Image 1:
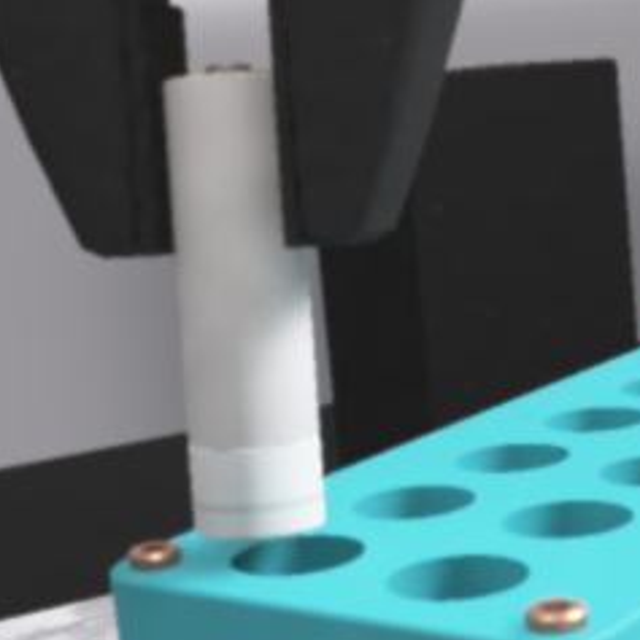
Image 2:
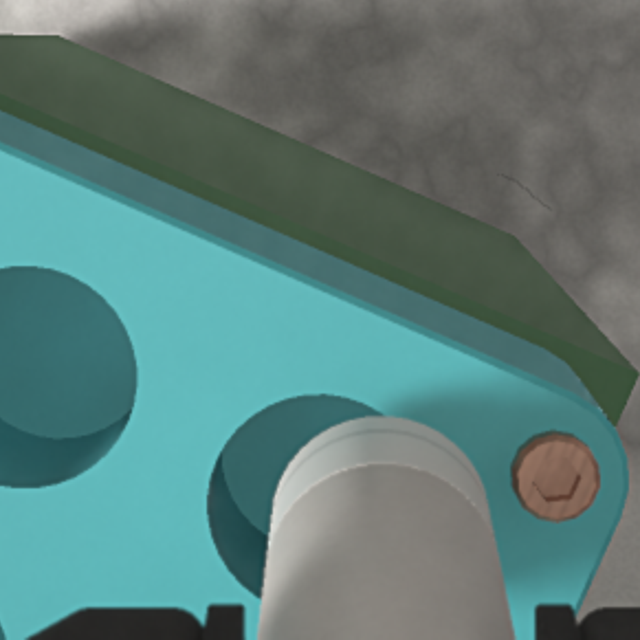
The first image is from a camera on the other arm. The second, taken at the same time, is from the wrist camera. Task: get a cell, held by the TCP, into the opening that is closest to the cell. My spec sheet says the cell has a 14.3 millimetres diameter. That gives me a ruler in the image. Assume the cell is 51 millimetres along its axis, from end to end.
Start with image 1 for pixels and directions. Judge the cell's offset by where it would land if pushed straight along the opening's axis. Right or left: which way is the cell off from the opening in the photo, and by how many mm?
Left, 4 mm

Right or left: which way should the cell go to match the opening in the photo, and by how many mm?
Right, 4 mm

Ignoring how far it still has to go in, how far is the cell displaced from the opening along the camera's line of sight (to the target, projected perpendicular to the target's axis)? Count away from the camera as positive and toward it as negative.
+2 mm

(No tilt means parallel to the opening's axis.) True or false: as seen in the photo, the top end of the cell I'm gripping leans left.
False

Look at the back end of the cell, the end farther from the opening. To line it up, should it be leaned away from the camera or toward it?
Toward it

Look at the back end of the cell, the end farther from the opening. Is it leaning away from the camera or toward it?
Away

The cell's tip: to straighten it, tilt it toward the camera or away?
Away, by 5°.
